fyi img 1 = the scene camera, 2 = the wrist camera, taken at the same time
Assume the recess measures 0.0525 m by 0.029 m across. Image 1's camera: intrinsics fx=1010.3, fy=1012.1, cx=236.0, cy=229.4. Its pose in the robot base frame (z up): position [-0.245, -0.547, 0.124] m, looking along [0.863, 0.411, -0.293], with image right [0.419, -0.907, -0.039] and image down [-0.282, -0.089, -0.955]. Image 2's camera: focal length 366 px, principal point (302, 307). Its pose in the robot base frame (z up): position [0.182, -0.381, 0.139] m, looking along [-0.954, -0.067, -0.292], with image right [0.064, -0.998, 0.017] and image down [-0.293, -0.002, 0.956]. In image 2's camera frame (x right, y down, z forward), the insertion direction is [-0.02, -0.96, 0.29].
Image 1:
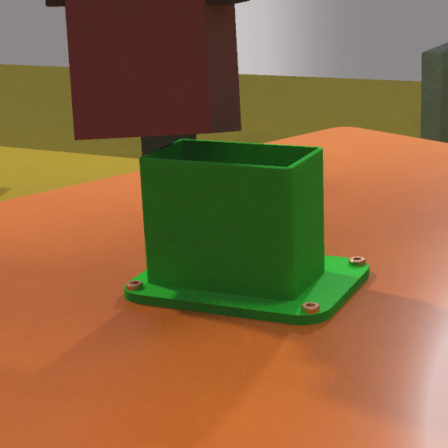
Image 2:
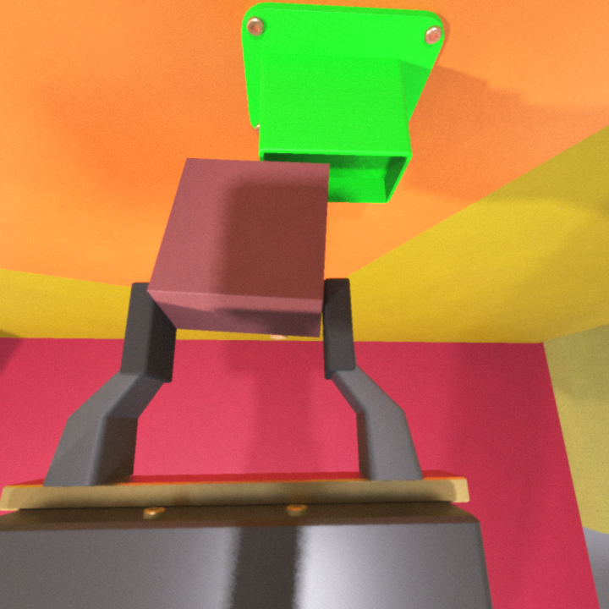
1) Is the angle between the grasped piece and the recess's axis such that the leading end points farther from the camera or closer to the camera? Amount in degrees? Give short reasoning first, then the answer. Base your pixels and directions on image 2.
If it were straight, the grasped piece would be seen about 55° from end-on
It's seen about 46° from end-on
Its back end leans 55 - 46 = 9° closer to the camera, so its leading end points farther from the camera
Answer: Farther, 9°
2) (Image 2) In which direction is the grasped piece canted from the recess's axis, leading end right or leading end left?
Right
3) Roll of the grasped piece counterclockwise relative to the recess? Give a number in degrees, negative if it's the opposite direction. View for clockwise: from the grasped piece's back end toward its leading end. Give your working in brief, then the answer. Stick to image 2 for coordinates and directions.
Across its leading end, its midline runs from (196, 186) to (327, 192)
Matched to the recess, that would run from (195, 182) to (327, 195)
So it's rolled about 4° counterclockwise
Answer: 4
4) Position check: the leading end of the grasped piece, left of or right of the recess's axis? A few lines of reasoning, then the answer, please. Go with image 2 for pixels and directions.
Leading end at (261, 189), recess at (331, 179)
Gap along the axis ≈ 4.6 mm
Pushed straight in, it lands at (262, 179)
Its miss has a component of 69.3 px left
Scale that way ≈ 2.53 px/mm
Offset = 69.3 / 2.53 = 27.4 mm
Answer: Left
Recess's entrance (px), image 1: (231, 152)
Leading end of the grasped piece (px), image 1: (158, 135)
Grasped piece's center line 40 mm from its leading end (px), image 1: (151, 19)
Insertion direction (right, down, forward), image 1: [0.04, 0.96, 0.29]
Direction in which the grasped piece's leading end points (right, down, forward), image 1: [0.06, 0.99, 0.11]
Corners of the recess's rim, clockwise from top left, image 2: (263, 152), (408, 156), (386, 201), (266, 199)
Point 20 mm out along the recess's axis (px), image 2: (333, 224)
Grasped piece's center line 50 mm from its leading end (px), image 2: (243, 302)
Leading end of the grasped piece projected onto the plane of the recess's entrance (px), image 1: (159, 148)
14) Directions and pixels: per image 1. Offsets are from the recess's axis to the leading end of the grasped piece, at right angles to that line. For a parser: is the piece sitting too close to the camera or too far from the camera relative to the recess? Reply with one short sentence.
It is too far from the camera.
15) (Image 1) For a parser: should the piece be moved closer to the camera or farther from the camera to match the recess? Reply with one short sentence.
It should be moved closer to the camera.
